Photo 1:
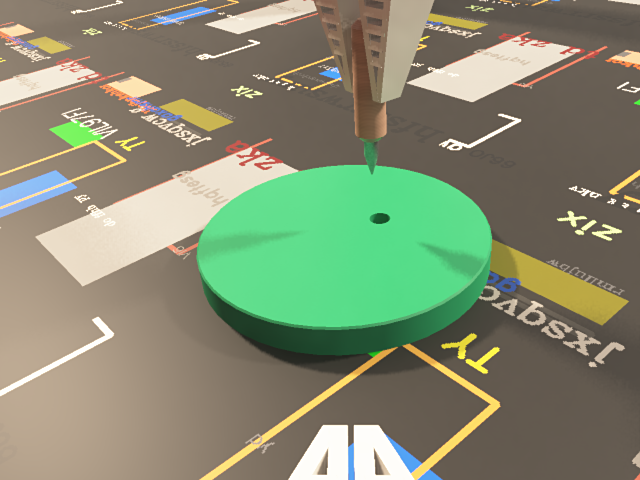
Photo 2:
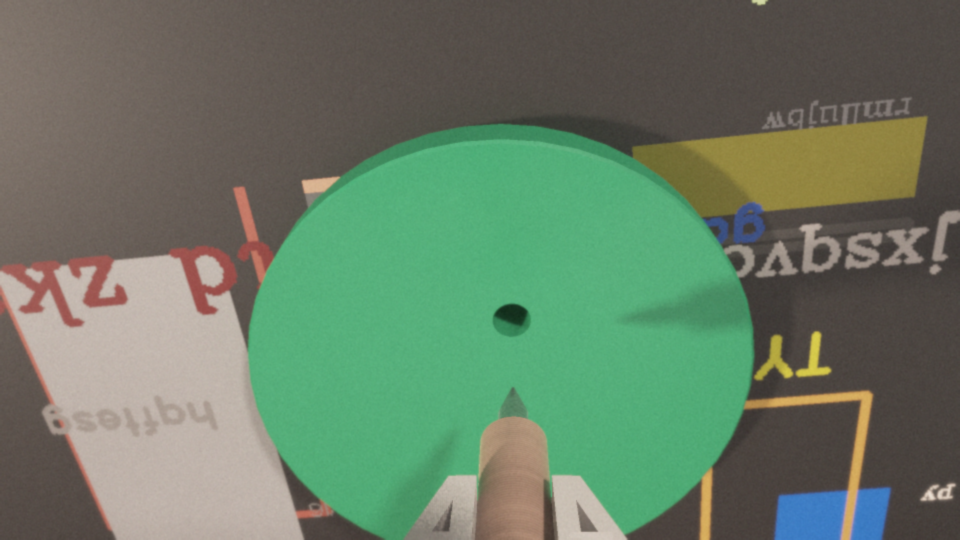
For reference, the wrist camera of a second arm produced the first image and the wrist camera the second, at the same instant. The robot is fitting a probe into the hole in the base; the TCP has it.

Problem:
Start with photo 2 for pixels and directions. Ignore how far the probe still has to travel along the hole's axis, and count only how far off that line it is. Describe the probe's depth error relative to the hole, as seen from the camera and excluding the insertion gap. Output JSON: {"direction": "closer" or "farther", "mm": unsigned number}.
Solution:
{"direction": "farther", "mm": 2.5}
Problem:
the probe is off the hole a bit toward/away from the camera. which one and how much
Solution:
away, 2.5 mm
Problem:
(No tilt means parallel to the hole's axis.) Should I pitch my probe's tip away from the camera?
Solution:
No.
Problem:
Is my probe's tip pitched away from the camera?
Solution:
Yes.
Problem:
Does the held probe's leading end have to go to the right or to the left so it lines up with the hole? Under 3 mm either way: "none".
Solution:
none
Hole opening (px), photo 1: [379, 218]
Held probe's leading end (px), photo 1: [371, 174]
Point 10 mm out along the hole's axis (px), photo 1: [379, 193]
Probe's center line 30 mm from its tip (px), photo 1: [369, 85]
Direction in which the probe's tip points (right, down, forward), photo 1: [0.07, 0.85, 0.52]
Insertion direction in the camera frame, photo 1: [0.08, 0.83, 0.55]
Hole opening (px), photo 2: [511, 320]
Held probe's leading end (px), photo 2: [513, 388]
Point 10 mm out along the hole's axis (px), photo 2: [513, 349]
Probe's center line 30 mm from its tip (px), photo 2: [514, 520]
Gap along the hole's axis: 18.2 mm
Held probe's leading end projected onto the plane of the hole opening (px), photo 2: [510, 331]
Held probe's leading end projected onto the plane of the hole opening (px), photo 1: [373, 220]
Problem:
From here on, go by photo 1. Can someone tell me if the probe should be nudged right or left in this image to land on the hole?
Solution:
It should be nudged right.
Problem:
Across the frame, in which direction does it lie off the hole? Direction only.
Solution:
left
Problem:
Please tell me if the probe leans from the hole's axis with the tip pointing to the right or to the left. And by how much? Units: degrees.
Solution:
Left, 1°
